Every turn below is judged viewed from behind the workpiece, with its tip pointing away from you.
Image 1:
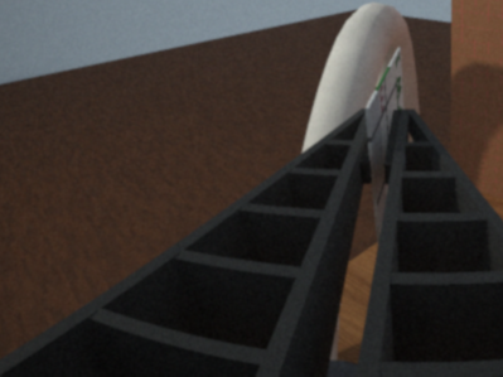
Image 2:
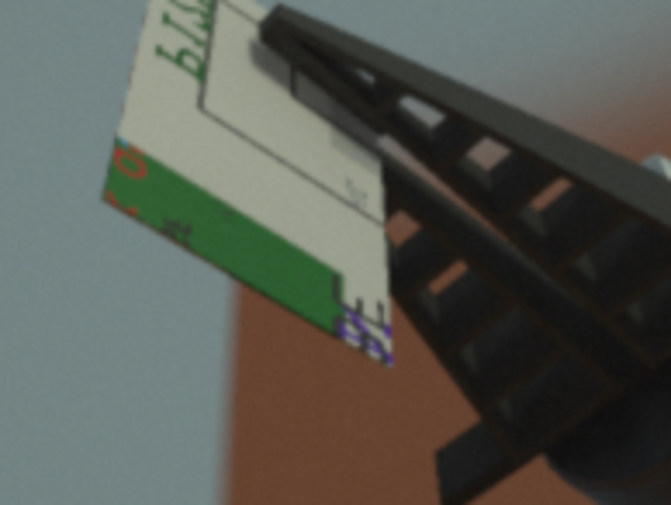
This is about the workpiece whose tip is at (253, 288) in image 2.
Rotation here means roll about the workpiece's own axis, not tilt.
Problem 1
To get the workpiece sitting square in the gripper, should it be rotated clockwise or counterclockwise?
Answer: Counterclockwise
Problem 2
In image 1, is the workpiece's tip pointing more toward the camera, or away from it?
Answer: Away
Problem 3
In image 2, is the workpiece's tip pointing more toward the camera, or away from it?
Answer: Toward
